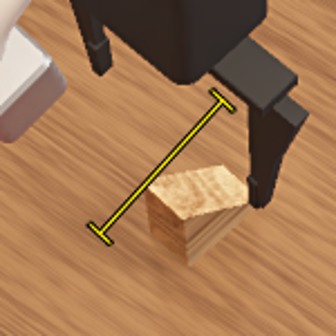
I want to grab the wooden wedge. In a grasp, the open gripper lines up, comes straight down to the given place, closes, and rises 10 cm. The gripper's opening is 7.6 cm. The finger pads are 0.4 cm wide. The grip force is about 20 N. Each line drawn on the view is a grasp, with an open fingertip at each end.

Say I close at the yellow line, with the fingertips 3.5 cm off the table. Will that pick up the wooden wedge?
No.
